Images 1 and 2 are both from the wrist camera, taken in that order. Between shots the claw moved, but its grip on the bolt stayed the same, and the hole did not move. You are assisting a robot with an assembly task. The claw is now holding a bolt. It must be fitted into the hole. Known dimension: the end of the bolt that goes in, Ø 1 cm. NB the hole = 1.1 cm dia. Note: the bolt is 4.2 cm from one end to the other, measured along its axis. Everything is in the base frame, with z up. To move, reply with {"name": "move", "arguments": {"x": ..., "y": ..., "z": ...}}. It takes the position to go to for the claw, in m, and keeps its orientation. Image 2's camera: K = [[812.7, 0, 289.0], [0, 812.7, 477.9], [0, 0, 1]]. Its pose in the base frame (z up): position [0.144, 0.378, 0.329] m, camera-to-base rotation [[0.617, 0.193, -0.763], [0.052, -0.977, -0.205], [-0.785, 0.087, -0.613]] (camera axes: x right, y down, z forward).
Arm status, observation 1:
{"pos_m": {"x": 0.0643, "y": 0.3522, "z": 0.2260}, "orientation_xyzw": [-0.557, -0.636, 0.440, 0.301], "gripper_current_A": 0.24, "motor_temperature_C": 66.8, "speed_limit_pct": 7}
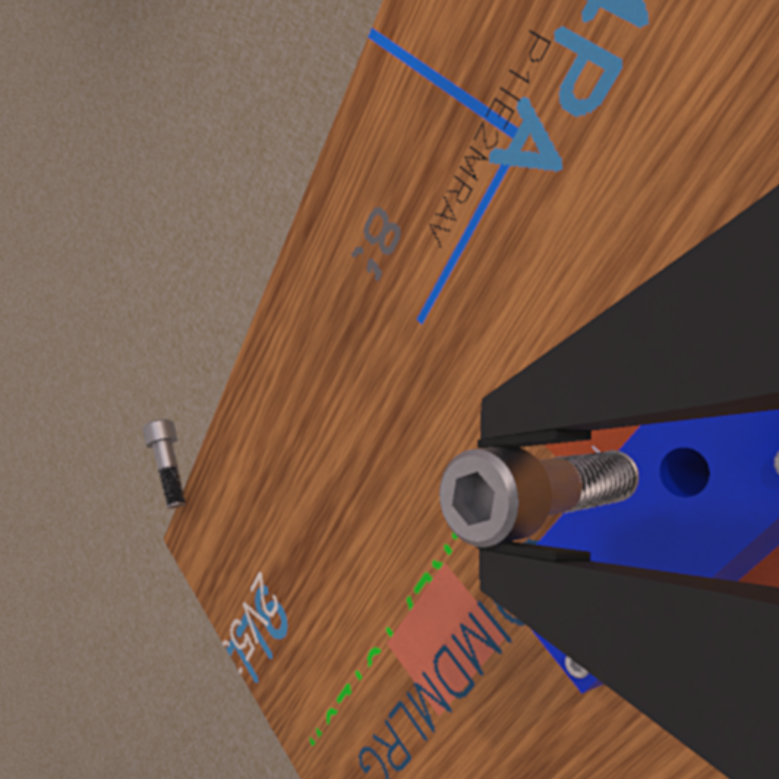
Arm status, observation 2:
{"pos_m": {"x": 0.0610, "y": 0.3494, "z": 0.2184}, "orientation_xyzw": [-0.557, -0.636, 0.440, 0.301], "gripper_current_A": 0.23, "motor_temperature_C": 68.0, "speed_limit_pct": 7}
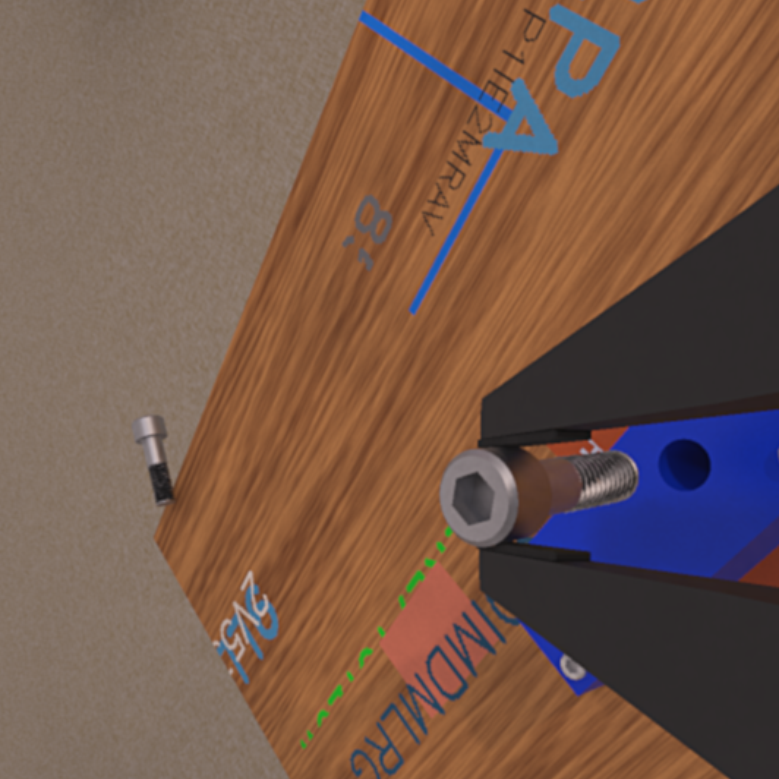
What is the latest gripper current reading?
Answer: 0.23 A

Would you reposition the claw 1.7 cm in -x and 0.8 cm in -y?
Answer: {"name": "move", "arguments": {"x": 0.0440, "y": 0.3414, "z": 0.2184}}
